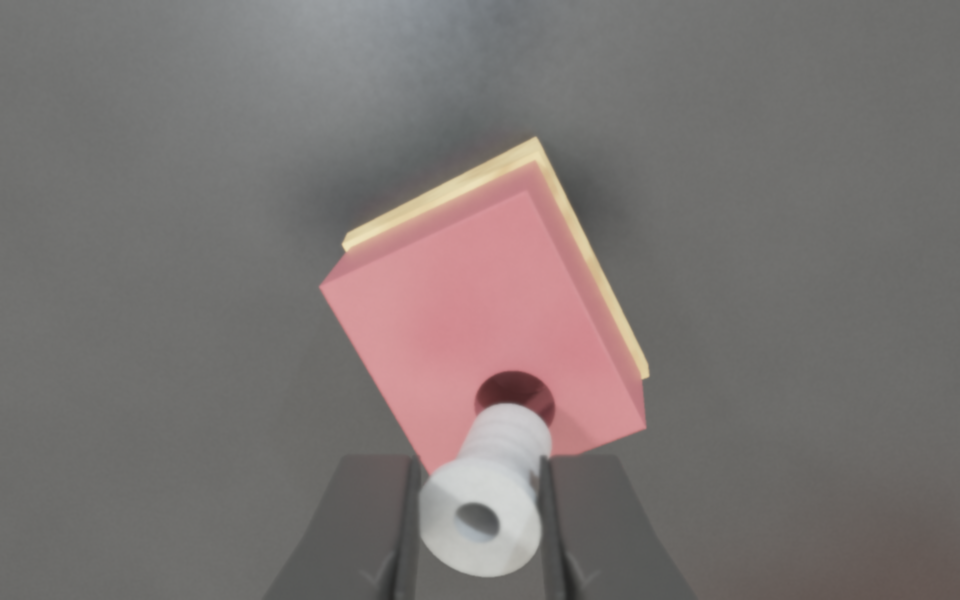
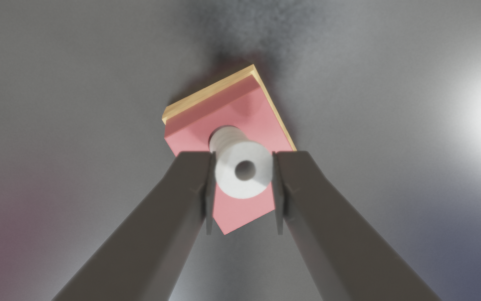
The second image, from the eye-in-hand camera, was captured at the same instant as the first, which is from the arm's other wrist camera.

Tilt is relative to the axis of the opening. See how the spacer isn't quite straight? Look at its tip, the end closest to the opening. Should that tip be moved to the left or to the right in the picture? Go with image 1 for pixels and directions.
Left
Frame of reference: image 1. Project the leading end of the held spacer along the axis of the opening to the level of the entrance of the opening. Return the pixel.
(514, 417)
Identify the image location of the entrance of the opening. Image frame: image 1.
(514, 407)
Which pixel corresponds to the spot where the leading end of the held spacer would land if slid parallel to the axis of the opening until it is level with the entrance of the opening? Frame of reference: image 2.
(226, 137)
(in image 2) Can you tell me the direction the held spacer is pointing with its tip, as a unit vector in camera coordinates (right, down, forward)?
[-0.23, -0.33, 0.91]
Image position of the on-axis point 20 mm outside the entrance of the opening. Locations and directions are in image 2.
(233, 166)
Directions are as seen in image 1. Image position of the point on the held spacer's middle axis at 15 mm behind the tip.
(487, 496)
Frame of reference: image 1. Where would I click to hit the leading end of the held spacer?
(510, 440)
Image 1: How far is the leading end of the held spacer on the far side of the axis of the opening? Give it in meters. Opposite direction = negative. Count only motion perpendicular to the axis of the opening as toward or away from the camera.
0.002
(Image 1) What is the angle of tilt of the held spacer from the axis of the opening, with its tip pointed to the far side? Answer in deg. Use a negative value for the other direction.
-1
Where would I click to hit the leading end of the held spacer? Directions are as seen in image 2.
(228, 145)
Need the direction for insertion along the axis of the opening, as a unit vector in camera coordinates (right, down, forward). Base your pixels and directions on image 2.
[-0.12, -0.35, 0.93]
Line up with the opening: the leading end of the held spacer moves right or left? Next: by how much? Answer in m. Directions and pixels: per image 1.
0.000 m
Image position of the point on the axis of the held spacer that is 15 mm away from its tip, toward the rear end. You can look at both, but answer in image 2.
(240, 162)
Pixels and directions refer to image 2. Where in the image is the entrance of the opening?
(227, 143)
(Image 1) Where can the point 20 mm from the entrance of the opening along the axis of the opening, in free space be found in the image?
(502, 476)
